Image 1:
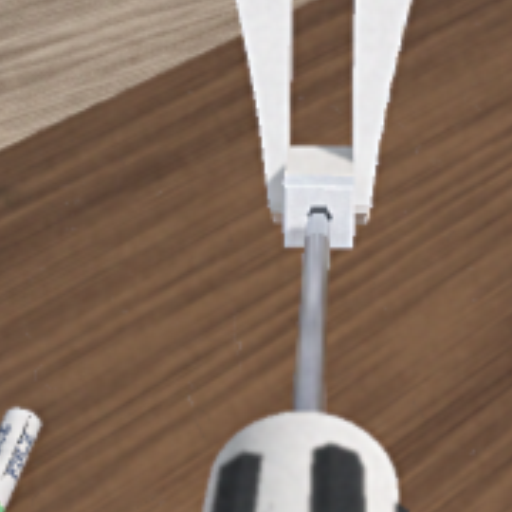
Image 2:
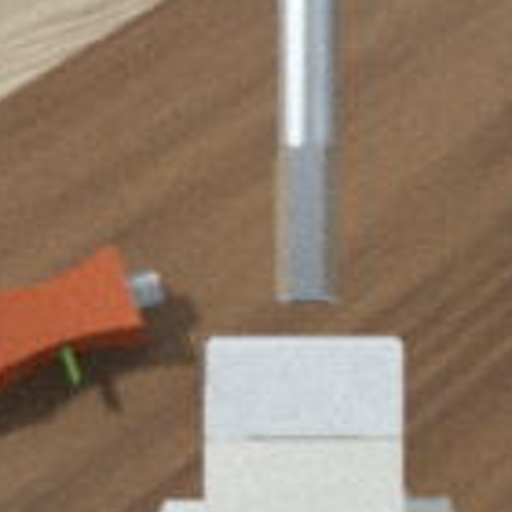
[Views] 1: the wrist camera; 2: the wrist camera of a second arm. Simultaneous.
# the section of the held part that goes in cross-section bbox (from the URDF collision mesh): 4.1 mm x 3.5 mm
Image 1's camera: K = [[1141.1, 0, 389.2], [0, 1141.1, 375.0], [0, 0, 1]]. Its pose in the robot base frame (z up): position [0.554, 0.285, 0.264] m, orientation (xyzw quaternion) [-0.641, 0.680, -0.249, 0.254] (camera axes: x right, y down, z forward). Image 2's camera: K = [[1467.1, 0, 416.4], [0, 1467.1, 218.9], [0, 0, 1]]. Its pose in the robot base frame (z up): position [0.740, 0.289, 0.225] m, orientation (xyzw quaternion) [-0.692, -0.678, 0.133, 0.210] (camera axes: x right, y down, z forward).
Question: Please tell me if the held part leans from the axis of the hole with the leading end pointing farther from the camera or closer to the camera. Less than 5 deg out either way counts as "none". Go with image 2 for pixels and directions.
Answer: none
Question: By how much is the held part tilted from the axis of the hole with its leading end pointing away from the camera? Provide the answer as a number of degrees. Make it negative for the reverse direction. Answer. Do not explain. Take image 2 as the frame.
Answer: 0
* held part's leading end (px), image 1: (318, 223)
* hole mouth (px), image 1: (318, 218)
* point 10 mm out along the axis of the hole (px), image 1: (317, 238)
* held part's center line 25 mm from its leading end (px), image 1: (315, 280)
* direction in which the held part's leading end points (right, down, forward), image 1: [-0.04, -0.46, 0.89]
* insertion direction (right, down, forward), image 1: [-0.04, -0.46, 0.89]
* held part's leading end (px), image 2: (307, 301)
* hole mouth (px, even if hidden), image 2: (307, 341)
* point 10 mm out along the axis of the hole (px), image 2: (308, 188)
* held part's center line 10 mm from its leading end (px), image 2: (308, 149)
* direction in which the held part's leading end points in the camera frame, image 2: [0.01, 0.99, -0.12]
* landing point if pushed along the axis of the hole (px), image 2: (307, 341)
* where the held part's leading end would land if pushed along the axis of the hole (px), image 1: (318, 218)
